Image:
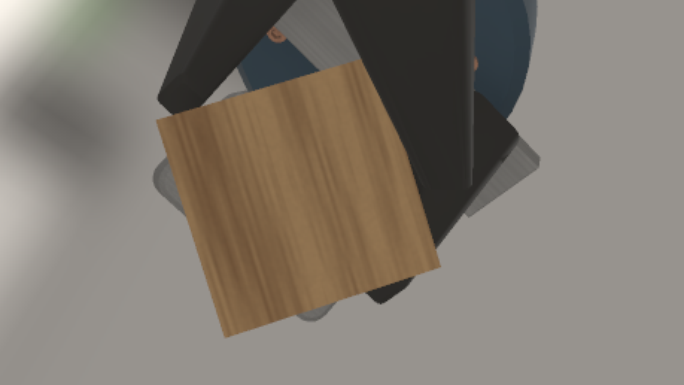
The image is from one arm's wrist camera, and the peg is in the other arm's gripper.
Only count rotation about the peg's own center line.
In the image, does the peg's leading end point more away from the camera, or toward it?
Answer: toward
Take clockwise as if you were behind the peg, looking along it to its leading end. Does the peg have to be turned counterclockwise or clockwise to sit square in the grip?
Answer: clockwise
